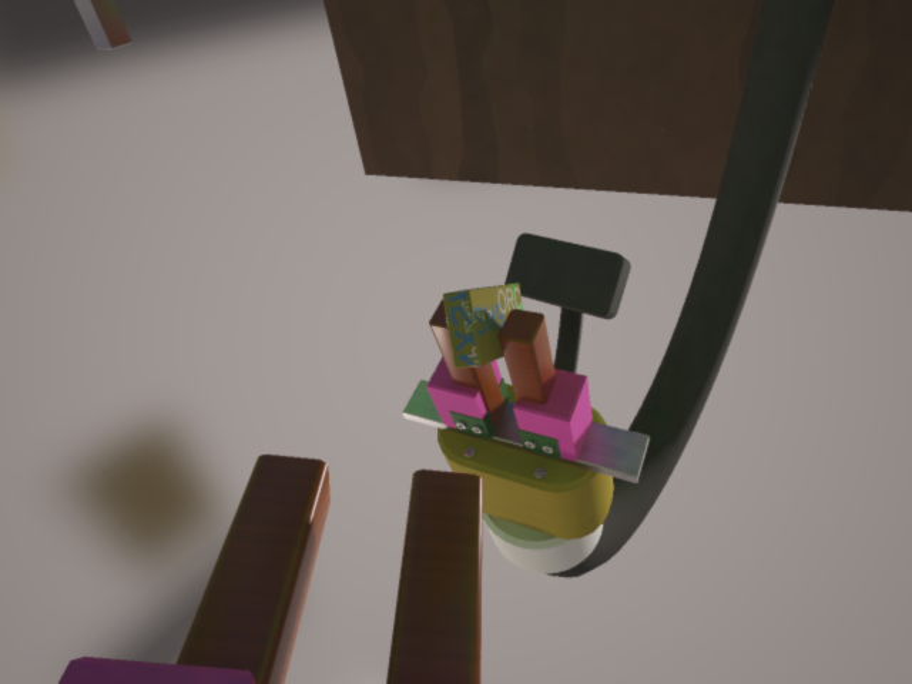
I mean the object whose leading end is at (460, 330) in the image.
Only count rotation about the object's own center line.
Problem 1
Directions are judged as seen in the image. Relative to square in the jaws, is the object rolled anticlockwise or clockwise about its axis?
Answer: anticlockwise
